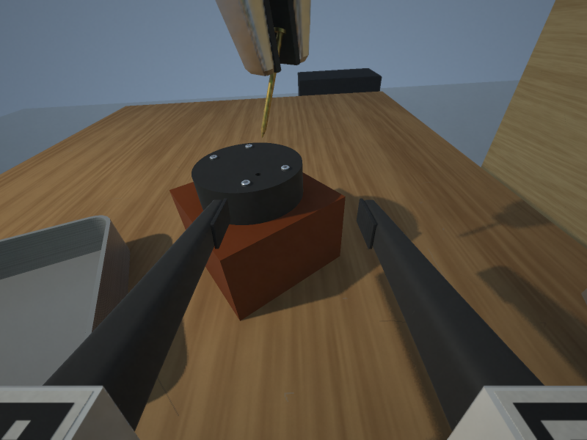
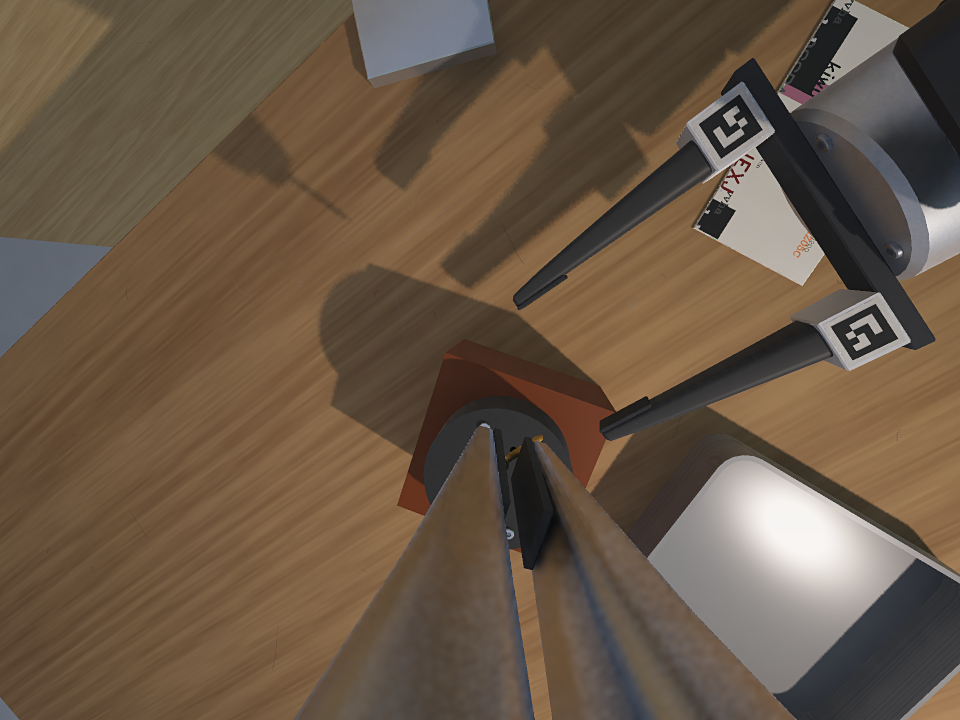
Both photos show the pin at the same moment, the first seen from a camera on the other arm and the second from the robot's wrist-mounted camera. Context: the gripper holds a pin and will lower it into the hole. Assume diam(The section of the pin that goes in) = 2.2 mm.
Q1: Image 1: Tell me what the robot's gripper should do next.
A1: Tilt the pin's rear end 18 degrees left and 9 degrees to the near side, pivoting on its tip. Shift the pin 4.0 mm left and 18.8 mm to the far side. Then slide it straight in.

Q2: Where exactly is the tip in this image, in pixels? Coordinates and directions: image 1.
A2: [262, 137]

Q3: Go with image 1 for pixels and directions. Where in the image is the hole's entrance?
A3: [258, 174]

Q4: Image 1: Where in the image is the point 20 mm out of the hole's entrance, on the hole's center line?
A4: [252, 136]

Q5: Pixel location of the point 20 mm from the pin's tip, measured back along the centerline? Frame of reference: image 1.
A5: [271, 82]

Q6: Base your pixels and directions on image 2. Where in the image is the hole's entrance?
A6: [513, 450]

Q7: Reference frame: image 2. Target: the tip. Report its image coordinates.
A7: [542, 435]

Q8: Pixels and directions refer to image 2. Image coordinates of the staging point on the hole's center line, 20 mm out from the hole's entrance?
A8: [510, 471]

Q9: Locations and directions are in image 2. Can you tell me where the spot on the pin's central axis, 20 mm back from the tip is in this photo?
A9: [521, 449]

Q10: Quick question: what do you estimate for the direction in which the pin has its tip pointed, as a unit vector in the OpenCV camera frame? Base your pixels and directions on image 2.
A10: [0.44, -0.04, 0.90]

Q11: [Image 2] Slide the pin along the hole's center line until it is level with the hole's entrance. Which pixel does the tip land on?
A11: [541, 413]

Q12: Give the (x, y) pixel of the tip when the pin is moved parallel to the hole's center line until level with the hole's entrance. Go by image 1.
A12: [269, 192]
